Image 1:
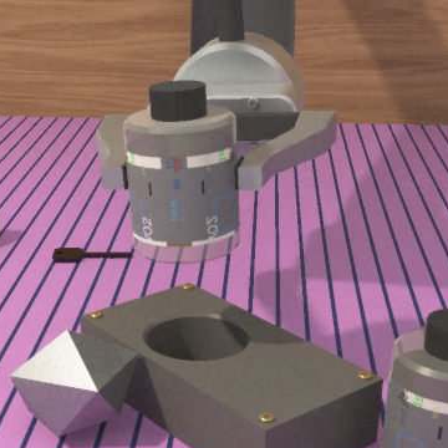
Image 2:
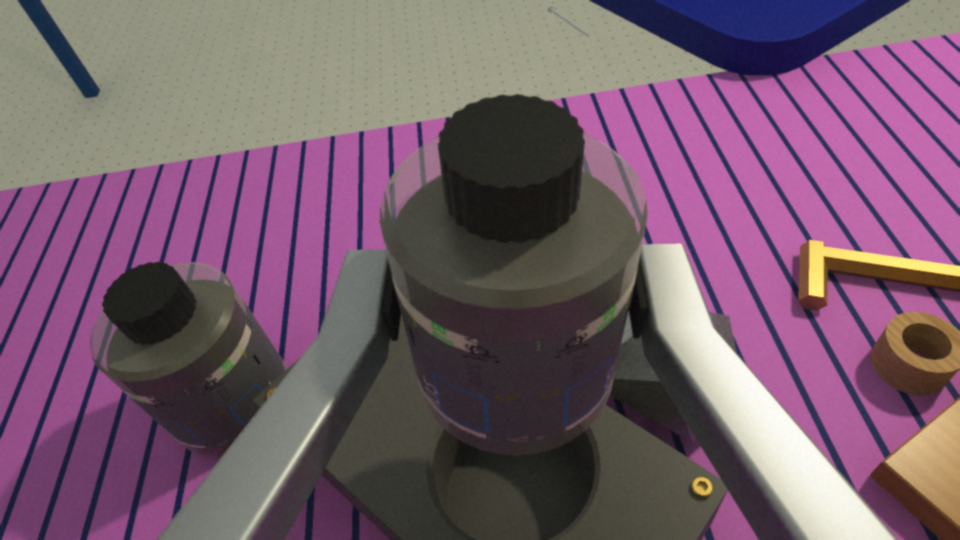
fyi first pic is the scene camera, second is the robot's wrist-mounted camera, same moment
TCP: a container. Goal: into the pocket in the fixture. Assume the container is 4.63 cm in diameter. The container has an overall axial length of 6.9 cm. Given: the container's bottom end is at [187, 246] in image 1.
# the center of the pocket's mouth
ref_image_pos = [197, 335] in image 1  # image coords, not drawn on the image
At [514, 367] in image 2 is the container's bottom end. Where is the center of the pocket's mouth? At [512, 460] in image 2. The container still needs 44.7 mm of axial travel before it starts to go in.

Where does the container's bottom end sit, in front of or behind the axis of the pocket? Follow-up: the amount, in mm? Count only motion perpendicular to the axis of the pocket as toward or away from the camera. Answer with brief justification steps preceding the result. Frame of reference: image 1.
Image 1: leading end at [187, 246], pocket at [197, 335]
Image 2: leading end at [514, 367], pocket at [512, 460]
Let g be the gap along the axis, d the offset away from image 1's camera, and s the offset to the right in image 1
s ≈ -4.9 mm
In image 1 it looks 38.6 mm out along the axis: 0.9 g + 0.44 d = 38.6
In image 2 it looks 21.1 mm out along the axis: 0.4 g - 0.92 d - 0.04 s = 21.1
Solving: g = 44.5 mm, d = -3.4 mm
So: 3.4 mm in front

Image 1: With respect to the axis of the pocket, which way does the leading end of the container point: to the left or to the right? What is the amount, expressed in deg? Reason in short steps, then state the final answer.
Leading end at [187, 246]
50 mm back along its center line: [180, 132]
If it were straight, that would be at [187, 132]
The difference has a component of 7.8 px to the left
At about 2.43 px/mm, that's 7.8 / 2.43 = 3.2 mm
Its rear end leans asin(3.2 / 50) = 4° that way, so its leading end points to the right
So: 4° right

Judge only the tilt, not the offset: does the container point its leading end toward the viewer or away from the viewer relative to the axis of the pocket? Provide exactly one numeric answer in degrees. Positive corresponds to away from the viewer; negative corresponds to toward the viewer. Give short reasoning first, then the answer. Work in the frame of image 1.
If it were straight, the container would be seen about 69° from end-on
It's seen about 70° from end-on
Its rear end leans 70 - 69 = 1° away from the viewer, so its leading end points toward the viewer
So: -1
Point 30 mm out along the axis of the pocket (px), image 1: [198, 274]
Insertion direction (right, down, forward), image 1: [0.00, 0.90, 0.44]
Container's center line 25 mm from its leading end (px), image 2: [513, 304]
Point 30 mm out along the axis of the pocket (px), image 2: [503, 412]
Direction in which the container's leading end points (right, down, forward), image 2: [0.05, 0.64, 0.77]
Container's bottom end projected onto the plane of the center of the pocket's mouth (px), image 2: [525, 446]
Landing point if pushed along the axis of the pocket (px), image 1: [186, 338]

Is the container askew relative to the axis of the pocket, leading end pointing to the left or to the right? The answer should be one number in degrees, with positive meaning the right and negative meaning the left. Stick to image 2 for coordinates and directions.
-4

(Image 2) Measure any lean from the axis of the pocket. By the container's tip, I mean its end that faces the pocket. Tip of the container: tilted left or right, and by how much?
Left by 4°
